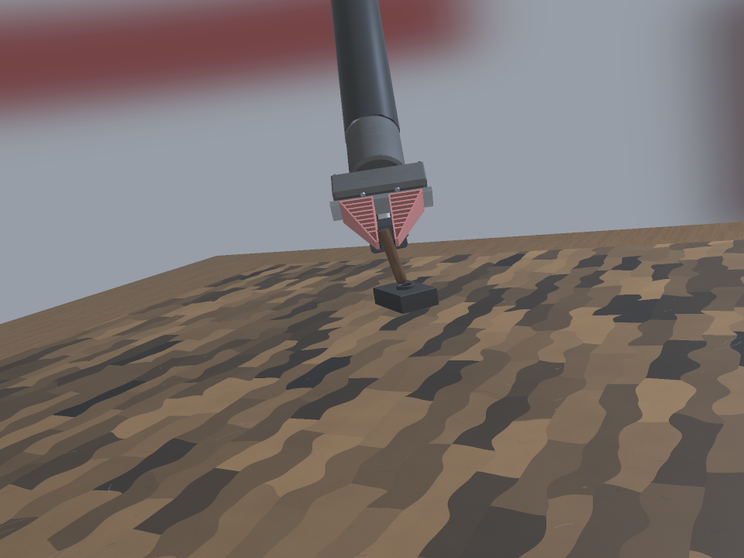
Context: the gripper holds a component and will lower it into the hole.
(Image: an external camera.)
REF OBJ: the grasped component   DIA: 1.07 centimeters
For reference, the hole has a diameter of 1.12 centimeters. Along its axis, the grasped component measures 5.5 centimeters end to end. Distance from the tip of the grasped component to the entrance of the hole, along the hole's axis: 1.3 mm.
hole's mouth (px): (405,284)
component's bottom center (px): (402,283)
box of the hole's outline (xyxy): [399, 283, 410, 286]
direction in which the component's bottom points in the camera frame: [0.35, 0.92, 0.17]
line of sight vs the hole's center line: 78°
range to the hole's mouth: 67.0 cm
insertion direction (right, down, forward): [0.15, 0.97, 0.18]
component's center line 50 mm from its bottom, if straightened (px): (395,232)
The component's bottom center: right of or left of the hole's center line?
left
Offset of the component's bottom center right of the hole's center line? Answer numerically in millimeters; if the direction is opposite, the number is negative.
-1.9
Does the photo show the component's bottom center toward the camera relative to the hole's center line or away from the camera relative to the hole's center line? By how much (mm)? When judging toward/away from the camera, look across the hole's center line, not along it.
Hard to tell from this view: probably between 15.0 mm toward and 4.0 mm away. A closer look or another angle would help.
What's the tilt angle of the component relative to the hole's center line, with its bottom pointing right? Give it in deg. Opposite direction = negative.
12
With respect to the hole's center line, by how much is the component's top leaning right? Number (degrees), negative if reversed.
-12
